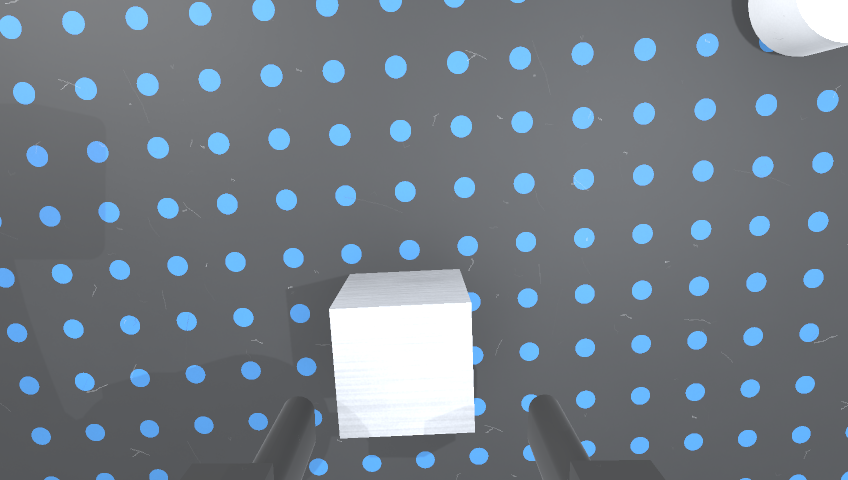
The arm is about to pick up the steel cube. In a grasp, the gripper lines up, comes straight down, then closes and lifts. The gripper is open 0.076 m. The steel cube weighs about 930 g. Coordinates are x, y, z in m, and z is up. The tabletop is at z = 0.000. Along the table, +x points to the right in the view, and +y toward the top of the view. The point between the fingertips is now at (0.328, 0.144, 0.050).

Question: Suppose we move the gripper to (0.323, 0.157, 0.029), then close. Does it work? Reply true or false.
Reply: true
